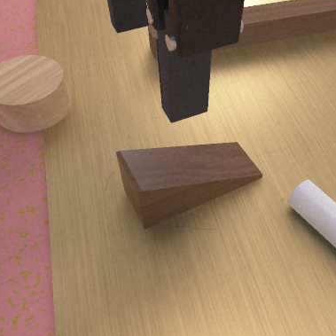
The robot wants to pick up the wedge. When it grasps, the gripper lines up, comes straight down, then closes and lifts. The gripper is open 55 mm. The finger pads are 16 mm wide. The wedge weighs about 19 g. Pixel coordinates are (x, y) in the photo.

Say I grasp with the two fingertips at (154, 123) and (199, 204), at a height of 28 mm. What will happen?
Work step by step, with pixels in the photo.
Way in: clear.
Between the pads: nothing. They close 3 mm short of it.
Answer: The fingers miss it, and close on air.
